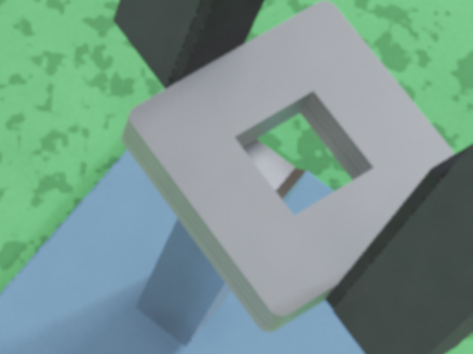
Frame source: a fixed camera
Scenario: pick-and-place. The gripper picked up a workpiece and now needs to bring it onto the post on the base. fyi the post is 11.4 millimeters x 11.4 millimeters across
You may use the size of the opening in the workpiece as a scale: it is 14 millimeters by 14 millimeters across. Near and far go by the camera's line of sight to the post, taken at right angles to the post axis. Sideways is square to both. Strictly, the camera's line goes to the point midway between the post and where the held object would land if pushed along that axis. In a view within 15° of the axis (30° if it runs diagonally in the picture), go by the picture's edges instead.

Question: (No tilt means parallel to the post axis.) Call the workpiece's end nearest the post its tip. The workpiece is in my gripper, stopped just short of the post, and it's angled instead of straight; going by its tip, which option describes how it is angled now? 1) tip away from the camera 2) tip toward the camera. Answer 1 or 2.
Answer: 2
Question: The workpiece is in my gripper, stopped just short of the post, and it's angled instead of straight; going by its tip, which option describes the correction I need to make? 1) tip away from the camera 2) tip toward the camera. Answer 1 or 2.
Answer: 1
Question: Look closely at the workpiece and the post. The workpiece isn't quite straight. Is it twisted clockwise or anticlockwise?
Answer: clockwise
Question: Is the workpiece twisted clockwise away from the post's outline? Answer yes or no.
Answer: Yes
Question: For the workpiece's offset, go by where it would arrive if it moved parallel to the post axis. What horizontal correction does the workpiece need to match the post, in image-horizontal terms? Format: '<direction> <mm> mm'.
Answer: left 4.8 mm
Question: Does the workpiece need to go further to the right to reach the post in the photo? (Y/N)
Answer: N
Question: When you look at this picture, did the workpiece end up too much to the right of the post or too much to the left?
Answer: right
